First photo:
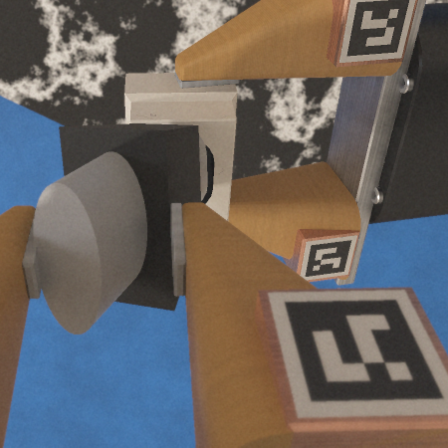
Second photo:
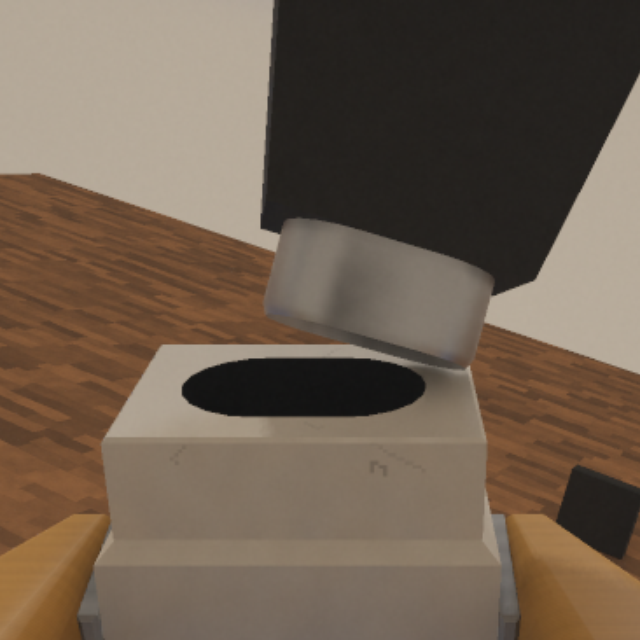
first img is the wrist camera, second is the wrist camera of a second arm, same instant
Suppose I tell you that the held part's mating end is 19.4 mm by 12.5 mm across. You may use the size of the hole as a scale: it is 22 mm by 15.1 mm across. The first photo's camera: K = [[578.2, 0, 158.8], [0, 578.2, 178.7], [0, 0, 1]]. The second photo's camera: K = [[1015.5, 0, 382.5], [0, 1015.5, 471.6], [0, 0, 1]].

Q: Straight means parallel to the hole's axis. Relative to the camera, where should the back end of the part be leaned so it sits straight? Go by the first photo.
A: Away from the camera

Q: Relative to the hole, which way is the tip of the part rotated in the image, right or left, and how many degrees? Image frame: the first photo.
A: Right, 21 degrees

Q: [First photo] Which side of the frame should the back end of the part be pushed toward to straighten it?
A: Right

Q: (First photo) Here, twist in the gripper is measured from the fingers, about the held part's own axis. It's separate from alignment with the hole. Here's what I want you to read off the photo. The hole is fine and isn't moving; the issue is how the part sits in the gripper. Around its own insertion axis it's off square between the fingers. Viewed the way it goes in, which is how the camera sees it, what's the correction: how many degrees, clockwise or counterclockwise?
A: 3 degrees clockwise

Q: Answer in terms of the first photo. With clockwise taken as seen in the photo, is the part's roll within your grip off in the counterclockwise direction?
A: Yes

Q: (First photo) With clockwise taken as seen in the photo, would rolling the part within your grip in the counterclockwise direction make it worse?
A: Yes

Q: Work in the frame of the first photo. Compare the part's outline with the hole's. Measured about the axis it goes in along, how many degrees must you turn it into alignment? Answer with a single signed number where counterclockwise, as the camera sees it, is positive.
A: -6 degrees

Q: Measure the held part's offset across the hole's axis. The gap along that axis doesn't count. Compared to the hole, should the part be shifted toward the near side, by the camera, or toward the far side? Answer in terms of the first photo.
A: Toward the far side, 6 mm.

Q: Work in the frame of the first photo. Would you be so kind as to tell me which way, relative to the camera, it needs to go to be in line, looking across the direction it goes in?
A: Away from the camera

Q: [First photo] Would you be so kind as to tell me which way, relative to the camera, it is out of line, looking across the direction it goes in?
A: Toward the camera
